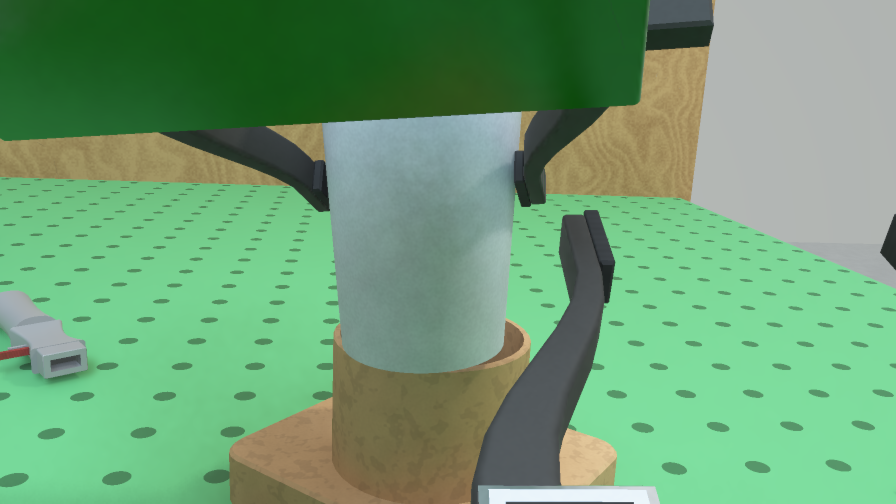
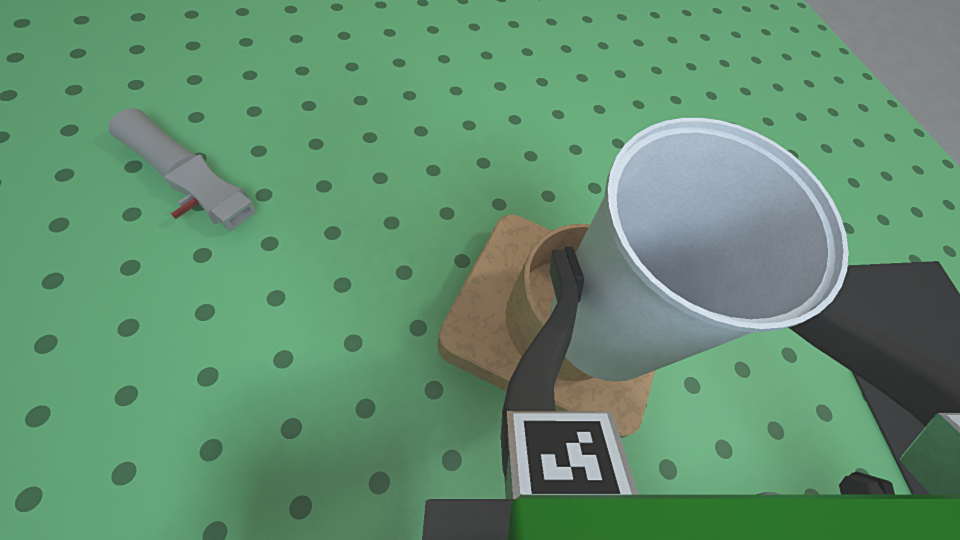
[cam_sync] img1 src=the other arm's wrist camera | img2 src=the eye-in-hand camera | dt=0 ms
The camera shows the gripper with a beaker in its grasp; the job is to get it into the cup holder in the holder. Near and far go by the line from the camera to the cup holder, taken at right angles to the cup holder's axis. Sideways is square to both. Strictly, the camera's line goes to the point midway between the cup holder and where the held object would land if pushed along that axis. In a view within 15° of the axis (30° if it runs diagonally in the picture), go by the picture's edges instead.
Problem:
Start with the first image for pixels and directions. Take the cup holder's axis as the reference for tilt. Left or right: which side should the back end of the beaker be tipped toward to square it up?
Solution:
Right

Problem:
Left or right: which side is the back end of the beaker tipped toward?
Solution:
Left

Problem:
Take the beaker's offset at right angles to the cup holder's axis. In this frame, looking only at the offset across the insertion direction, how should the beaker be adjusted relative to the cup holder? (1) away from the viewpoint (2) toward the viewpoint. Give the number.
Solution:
1

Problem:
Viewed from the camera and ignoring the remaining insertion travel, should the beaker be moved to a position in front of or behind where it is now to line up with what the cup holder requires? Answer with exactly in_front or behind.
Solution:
behind

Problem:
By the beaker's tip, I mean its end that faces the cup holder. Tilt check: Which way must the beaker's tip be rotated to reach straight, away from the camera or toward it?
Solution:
The tip must be rotated 2° toward the camera.

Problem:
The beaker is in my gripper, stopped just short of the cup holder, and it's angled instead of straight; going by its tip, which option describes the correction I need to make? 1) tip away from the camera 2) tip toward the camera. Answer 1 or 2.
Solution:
2

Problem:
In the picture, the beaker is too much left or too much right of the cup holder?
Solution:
Too much left

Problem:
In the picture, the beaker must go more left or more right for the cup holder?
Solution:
More right

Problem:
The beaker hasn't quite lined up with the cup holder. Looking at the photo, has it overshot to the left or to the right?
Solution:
It has overshot to the left.
